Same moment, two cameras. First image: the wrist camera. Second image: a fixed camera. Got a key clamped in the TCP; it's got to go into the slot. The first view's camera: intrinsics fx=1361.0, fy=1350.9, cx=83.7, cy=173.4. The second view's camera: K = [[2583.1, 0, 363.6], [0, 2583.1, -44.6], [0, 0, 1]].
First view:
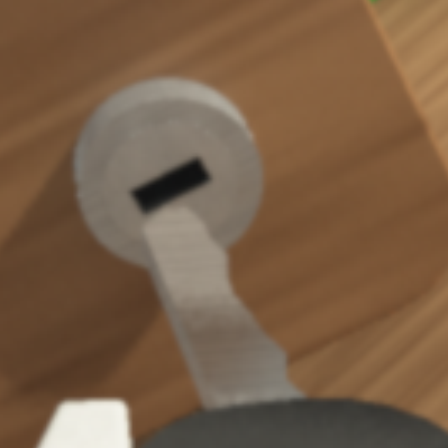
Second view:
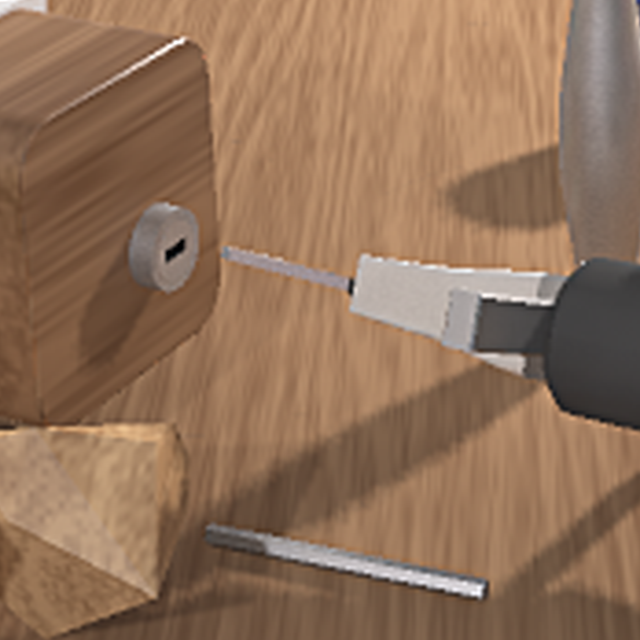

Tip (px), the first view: (174, 220)
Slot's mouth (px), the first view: (170, 185)
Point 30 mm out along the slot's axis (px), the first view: (216, 346)
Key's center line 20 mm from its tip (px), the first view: (232, 342)
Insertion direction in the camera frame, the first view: [-0.05, -0.39, 0.92]
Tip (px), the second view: (224, 251)
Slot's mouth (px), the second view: (175, 250)
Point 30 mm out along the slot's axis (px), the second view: (299, 278)
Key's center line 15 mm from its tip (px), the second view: (289, 268)
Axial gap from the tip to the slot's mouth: 12.0 mm
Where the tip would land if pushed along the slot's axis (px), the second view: (175, 240)
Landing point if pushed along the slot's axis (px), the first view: (159, 166)
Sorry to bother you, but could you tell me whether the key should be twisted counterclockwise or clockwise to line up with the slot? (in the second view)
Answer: Counterclockwise
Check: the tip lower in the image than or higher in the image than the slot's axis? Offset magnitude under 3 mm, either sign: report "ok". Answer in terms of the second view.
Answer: ok
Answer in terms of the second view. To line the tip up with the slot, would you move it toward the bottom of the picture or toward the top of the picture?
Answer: Down
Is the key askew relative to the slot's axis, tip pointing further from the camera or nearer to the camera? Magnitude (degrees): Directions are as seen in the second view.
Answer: 5.4° nearer
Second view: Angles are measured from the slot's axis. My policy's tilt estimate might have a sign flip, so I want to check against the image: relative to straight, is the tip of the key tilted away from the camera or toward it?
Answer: The tip is tilted toward the camera.
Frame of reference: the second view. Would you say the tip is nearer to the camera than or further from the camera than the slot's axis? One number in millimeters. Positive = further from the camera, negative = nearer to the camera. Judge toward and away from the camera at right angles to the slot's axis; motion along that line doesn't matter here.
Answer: -1.1
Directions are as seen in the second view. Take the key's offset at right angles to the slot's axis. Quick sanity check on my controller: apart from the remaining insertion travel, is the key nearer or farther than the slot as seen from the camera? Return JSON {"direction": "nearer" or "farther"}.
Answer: {"direction": "nearer"}
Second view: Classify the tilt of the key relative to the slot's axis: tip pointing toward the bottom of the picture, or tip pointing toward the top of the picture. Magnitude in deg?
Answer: 1.4° up
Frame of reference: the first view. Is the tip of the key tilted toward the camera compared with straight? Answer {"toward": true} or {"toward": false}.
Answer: {"toward": true}
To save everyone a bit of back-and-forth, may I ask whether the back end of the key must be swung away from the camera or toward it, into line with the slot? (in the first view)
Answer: Toward
